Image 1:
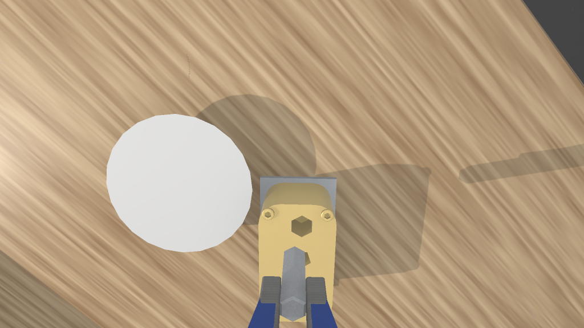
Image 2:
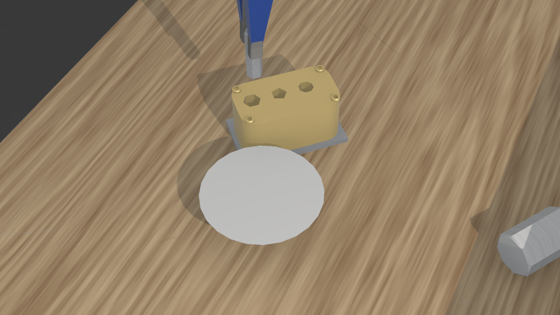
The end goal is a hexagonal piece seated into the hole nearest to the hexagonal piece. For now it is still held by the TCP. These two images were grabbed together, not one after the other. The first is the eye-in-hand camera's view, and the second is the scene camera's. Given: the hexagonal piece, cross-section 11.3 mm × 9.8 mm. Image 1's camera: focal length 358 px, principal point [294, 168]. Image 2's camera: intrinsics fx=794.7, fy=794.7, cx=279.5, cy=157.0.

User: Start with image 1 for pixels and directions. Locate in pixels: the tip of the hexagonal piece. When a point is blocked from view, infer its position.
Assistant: [294, 256]
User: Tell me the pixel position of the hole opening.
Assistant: [301, 226]
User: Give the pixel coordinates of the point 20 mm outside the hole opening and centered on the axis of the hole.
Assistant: [301, 243]
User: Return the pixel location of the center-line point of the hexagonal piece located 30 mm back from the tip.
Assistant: [293, 294]
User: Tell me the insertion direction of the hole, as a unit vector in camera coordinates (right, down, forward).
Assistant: [0.02, -0.28, 0.96]
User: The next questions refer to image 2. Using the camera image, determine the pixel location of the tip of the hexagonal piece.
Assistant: [254, 74]
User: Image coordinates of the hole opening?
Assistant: [252, 100]
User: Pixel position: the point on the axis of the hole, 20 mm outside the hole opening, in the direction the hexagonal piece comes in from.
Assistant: [250, 80]
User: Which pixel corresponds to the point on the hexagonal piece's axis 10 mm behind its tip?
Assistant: [254, 63]
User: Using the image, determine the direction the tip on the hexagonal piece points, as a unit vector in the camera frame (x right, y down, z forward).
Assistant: [0.01, 0.65, 0.76]
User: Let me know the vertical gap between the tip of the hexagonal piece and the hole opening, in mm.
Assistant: 28.5 mm
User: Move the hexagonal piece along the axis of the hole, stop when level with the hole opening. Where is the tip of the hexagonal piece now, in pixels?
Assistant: [256, 103]
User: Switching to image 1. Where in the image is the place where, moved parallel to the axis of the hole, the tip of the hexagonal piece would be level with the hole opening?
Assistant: [295, 229]
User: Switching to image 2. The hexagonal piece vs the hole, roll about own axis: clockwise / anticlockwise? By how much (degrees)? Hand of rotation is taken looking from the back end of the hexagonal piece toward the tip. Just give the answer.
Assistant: 0°
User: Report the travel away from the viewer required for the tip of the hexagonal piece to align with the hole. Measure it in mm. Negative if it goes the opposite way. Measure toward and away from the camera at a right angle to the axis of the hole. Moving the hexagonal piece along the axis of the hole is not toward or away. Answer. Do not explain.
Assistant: 2.9
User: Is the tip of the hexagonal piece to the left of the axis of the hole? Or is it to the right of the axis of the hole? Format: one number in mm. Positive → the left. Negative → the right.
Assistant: -2.9
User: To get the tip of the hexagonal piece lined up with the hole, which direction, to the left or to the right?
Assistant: left
